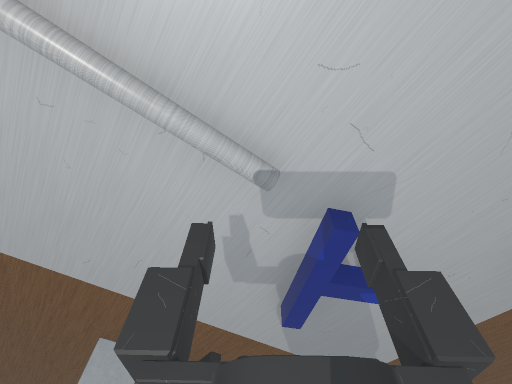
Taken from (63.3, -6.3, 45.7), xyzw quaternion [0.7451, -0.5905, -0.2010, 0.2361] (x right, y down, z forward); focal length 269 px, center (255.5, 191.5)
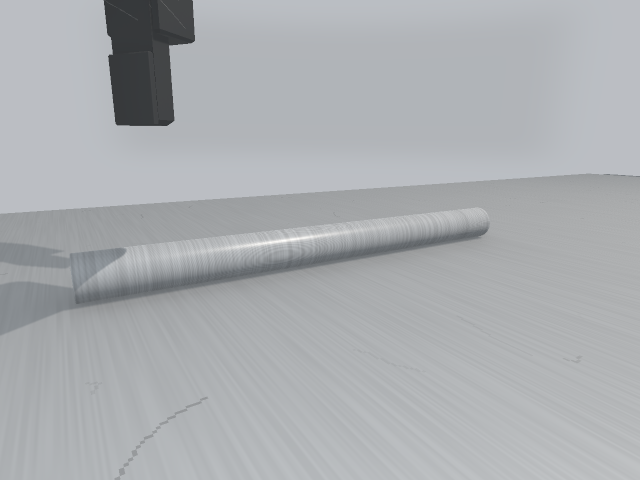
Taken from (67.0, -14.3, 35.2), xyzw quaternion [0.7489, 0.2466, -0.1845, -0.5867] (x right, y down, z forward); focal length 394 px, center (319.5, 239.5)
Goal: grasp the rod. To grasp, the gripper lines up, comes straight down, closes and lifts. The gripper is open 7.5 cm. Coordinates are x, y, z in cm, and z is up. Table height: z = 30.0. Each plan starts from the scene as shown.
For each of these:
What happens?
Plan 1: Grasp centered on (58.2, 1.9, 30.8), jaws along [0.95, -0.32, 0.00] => It's held firmly, and lifts cleanly.
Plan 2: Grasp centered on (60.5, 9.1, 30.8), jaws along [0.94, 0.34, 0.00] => A finger catches its edge, and pushes it aside.
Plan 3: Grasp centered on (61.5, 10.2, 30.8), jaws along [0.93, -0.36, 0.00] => The fingers miss it, and close on air.
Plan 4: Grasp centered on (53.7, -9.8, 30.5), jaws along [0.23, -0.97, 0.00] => It slips out as the fingers close.
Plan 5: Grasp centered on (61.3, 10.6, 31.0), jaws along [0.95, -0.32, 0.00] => The fingers miss it, and close on air.
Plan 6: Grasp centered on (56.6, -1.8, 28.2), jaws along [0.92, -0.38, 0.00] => A finger hits the table on the way in.
